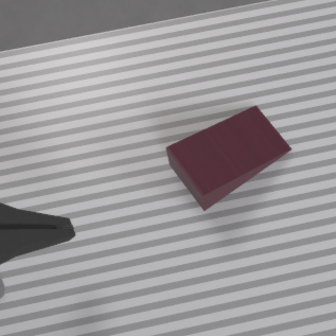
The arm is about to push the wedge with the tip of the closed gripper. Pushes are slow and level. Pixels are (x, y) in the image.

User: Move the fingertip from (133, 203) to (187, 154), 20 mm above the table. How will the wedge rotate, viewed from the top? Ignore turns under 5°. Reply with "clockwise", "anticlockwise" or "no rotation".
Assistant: clockwise
